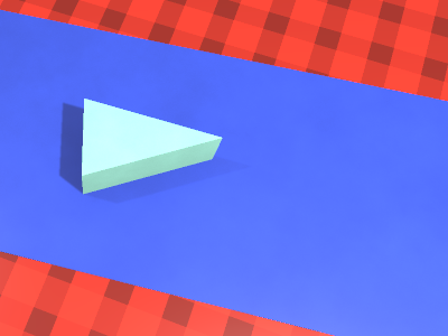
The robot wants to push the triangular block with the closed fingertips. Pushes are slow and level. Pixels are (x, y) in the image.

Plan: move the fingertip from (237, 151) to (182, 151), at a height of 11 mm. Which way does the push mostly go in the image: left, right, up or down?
left

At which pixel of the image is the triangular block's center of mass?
(127, 147)

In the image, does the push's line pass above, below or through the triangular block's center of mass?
Through it

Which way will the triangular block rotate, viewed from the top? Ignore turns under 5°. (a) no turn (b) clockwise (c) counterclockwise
a
